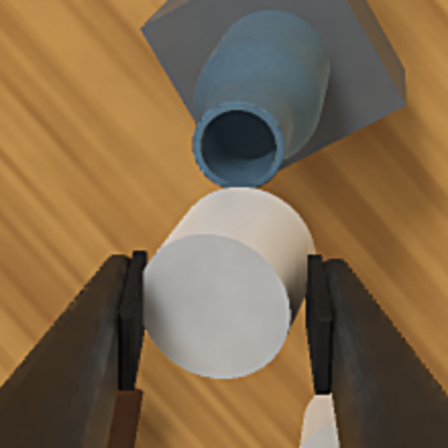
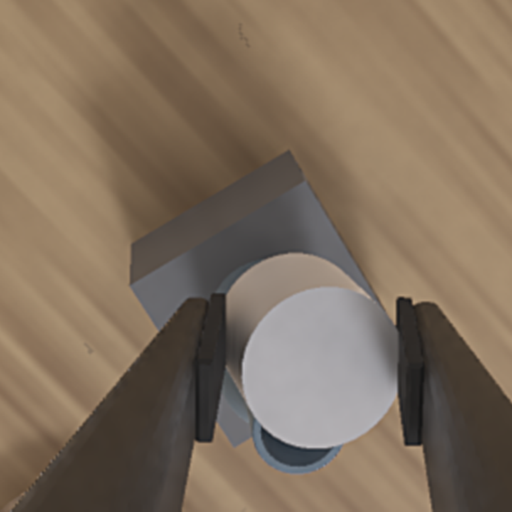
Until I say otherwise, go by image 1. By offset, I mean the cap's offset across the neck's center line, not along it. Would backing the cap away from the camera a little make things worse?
Yes
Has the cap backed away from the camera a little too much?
Yes
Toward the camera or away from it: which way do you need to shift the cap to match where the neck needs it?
Toward
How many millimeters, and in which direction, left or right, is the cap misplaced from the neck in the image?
4.7 mm, right
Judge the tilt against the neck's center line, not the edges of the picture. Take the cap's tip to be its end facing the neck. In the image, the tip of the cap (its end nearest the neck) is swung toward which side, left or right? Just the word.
right
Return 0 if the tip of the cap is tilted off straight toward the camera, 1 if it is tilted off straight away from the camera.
0
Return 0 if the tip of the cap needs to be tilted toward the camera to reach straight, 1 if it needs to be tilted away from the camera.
1
